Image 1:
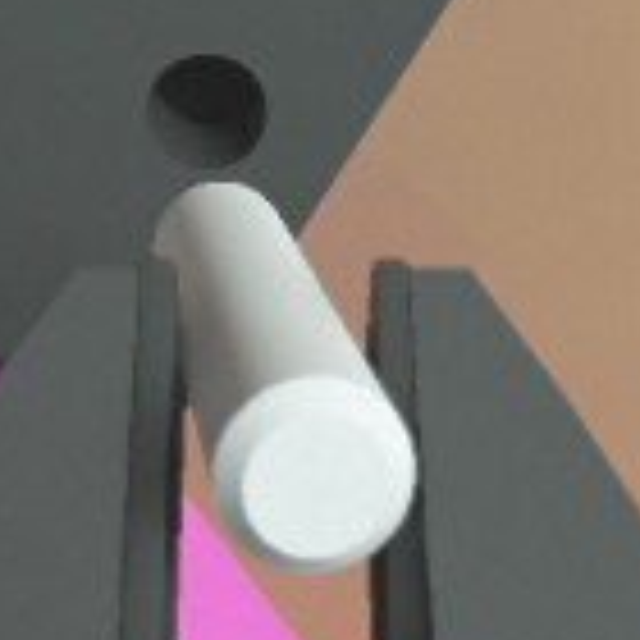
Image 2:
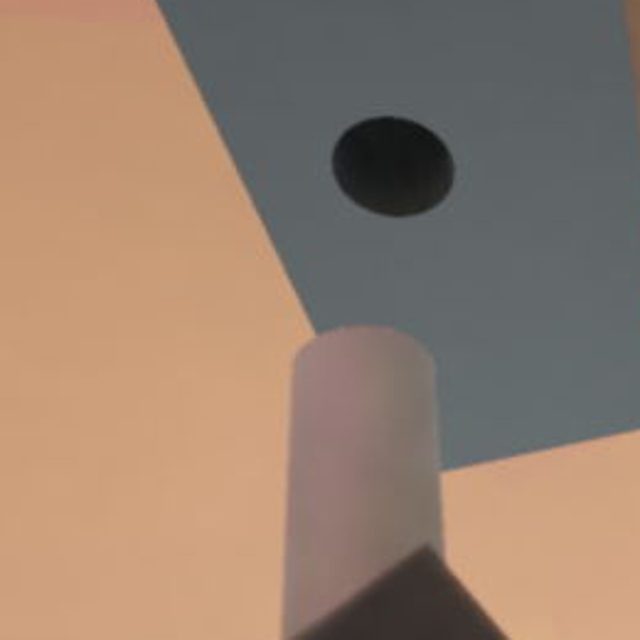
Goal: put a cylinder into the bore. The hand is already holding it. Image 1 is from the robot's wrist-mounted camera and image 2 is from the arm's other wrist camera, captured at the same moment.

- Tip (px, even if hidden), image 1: (218, 242)
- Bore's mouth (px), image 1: (207, 112)
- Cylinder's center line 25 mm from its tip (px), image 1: (251, 324)
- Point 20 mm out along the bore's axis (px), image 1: (203, 179)
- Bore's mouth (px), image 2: (394, 168)
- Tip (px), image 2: (364, 355)
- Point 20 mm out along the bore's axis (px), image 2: (392, 277)
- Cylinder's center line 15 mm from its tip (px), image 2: (366, 505)
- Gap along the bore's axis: 31.4 mm
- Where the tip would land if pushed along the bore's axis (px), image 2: (373, 166)
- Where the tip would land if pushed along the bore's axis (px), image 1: (220, 127)
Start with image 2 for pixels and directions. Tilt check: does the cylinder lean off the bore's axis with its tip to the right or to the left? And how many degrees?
2.3° left
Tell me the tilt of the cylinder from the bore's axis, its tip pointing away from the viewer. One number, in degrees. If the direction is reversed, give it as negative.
-10.2
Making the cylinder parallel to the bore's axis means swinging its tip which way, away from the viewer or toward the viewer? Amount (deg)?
10.2° away
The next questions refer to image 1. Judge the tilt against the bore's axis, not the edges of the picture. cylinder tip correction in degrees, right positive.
5.8
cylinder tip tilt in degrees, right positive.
-5.8
